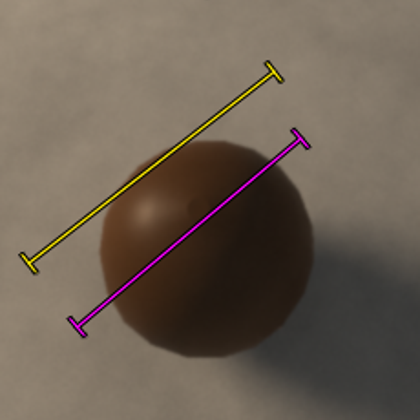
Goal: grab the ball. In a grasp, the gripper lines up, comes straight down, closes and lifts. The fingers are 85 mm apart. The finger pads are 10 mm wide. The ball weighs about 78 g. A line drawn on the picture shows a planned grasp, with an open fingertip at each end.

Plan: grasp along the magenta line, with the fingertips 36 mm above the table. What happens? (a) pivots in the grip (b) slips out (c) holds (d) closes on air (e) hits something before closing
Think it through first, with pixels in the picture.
Open fingertips: (77, 327) and (300, 138)
Way in: clear.
The fingers overlap it by 27 mm from their tips.
Width at the pads: 61 mm
Once gripped, the pads press on it about 10° from head-on.
Weight: about 78 g
Center of mass: (208, 245), 6 mm horizontally from the middle of where it's gripped
The pads can hold that.
Answer: c
